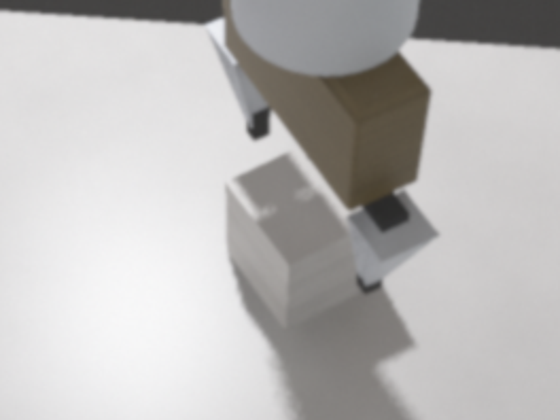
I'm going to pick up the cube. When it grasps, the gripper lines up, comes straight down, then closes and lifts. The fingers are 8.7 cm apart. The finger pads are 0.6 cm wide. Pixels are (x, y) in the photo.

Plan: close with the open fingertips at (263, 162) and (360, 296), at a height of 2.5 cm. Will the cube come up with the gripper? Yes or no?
Yes
